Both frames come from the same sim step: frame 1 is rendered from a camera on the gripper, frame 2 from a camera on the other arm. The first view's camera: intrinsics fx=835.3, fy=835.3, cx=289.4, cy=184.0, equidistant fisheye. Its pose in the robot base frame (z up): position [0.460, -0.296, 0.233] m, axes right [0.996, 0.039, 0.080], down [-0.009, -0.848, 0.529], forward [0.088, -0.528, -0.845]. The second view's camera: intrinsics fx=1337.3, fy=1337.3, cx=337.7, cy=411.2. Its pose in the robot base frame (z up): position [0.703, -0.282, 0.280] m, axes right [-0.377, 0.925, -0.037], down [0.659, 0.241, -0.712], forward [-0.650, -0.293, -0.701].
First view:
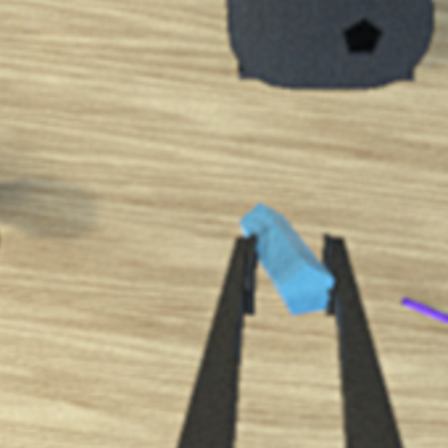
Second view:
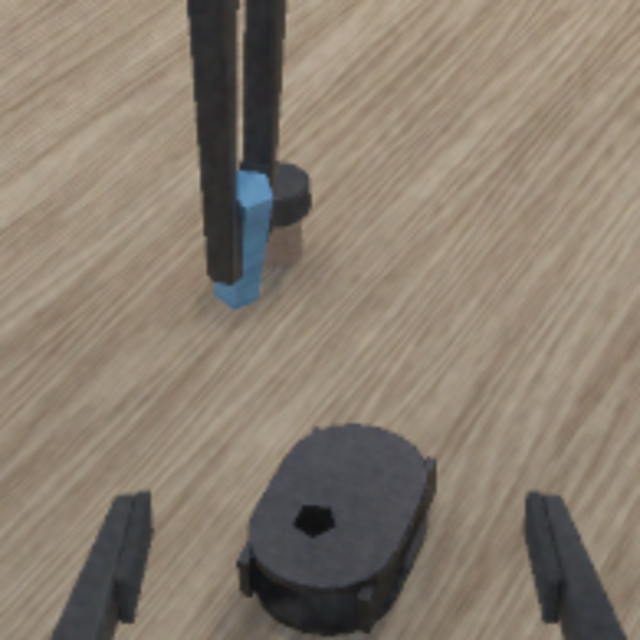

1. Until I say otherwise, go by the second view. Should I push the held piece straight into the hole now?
Not yet. Swing the held piece's tail end 8° left and 16° farther from the camera, pivoting on its tip. Twist it 2° clockwise, as seen from its tail end. Move the held piece 14 mm right and 41 mm closer to the camera. Then push it straight in.
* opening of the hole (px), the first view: x=362, y=37
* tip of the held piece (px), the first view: x=261, y=224
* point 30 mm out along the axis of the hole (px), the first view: x=381, y=83
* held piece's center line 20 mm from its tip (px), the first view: x=281, y=254
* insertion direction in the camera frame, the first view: [-0.08, -0.53, 0.84]
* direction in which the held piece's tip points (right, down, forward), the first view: [-0.26, -0.29, 0.92]
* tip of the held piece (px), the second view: x=236, y=291
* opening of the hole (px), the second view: x=314, y=520
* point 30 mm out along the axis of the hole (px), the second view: x=308, y=439
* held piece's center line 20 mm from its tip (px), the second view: x=242, y=243
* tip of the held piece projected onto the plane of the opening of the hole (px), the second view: x=250, y=414
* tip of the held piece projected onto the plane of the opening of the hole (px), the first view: x=253, y=138
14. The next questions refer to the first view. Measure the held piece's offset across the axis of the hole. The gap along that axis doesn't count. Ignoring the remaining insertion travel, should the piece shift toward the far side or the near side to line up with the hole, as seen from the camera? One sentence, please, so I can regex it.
It should shift toward the near side.
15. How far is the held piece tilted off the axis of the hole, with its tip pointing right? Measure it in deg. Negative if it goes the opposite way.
-13
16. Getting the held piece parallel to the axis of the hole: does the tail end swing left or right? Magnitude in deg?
13° left
